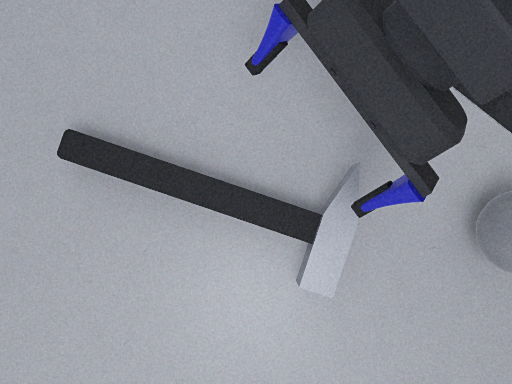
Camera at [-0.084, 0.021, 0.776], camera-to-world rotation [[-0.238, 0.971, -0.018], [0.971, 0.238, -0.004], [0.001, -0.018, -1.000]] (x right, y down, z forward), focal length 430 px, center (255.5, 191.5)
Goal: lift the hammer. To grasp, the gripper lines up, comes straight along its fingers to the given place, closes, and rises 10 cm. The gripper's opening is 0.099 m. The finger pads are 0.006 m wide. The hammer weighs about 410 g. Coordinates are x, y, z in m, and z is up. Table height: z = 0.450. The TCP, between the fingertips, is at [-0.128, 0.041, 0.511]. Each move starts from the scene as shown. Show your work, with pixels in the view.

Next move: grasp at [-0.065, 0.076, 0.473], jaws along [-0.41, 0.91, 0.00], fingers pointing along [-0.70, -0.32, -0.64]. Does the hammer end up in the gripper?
Open fingertips: [256, 258] and [394, 232]
Their height above the table: 0.023 m
Way in: clear.
The fingers overlap it by 0.006 m from their tips.
They meet a corner or a slope.
That's too steep for friction to hold.
Answer: No

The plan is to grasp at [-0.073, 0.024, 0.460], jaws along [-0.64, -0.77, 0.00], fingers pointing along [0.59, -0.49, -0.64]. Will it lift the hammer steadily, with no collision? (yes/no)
Open fingertips: [215, 161] and [296, 269]
Their height above the table: 0.010 m
Way in: a finger hits the hammer at [332, 261].
Answer: no

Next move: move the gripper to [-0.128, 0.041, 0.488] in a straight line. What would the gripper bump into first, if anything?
Path of the gripper's tip: [304, 139] to [300, 144]
Height above the table: 0.061 m to 0.038 m
Nothing is in the way.
Answer: Nothing
